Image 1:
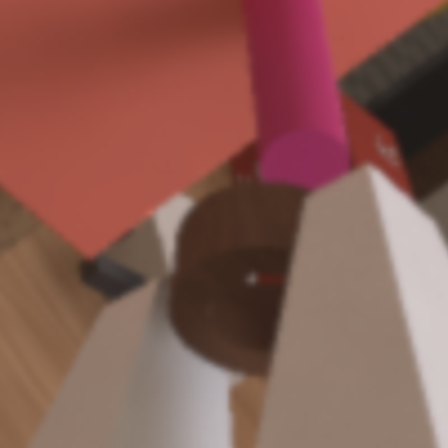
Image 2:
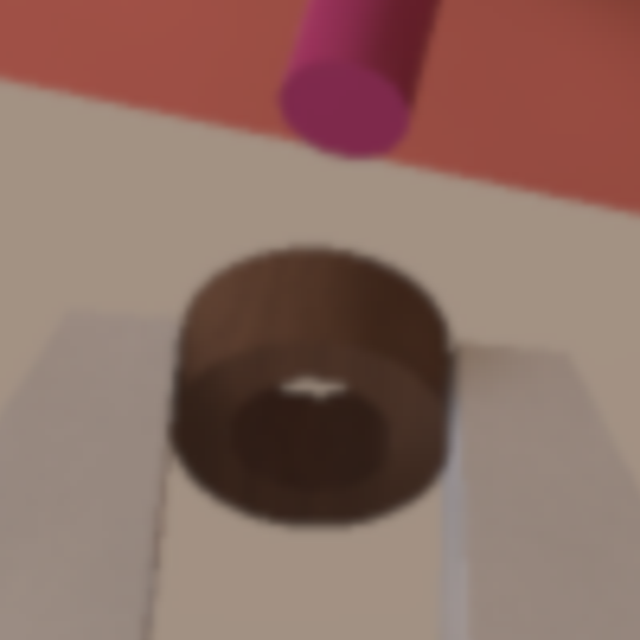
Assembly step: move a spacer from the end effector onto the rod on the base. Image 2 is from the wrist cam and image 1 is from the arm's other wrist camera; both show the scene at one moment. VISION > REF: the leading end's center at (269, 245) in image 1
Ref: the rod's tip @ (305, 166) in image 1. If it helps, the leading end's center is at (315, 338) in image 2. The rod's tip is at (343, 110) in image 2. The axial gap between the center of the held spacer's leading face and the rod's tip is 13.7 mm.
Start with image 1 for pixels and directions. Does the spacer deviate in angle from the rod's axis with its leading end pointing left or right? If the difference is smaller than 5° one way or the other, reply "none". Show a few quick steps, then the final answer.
Leading end at (269, 245)
10 mm back along its center line: (264, 342)
If it were straight, that would be at (278, 330)
The difference has a component of 15.8 px left
At about 12.47 px/mm, that's 15.8 / 12.47 = 1.3 mm
Its tail end leans asin(1.3 / 10) = 7° that way, so its leading end points right
Answer: right
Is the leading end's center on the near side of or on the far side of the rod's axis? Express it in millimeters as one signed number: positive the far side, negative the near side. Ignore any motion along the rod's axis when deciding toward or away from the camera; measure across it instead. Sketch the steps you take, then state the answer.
Image 1: leading end at (269, 245), rod at (305, 166)
Image 2: leading end at (315, 338), rod at (343, 110)
Let g be the gap along the axis, d the offset away from image 1's camera, and s the offset to the right in image 1
s ≈ -4.1 mm
In image 1 it looks 6.0 mm out along the axis: 0.63 g + 0.77 d + 0.01 s = 6.0
In image 2 it looks 13.2 mm out along the axis: 0.72 g - 0.62 d - 0.31 s = 13.2
Solving: g = 13.7 mm, d = -3.3 mm
Answer: -3.3
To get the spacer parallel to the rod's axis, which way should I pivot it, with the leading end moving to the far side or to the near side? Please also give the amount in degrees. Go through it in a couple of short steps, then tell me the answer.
Leading end at (269, 245)
10 mm back along its center line: (264, 342)
If it were straight, that would be at (278, 330)
The difference has a component of 11.3 px to the far side
At about 9.46 px/mm, that's 11.3 / 9.46 = 1.2 mm
Its tail end leans asin(1.2 / 10) = 7° that way, so its leading end points to the near side
Answer: 7° to the far side
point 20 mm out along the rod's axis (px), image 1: (328, 321)
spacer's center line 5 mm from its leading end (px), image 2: (312, 406)
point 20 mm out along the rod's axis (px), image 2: (271, 359)
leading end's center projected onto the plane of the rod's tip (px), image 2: (360, 172)
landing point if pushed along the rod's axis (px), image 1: (257, 143)
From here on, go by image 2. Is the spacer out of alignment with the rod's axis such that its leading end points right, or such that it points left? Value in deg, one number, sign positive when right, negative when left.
-10
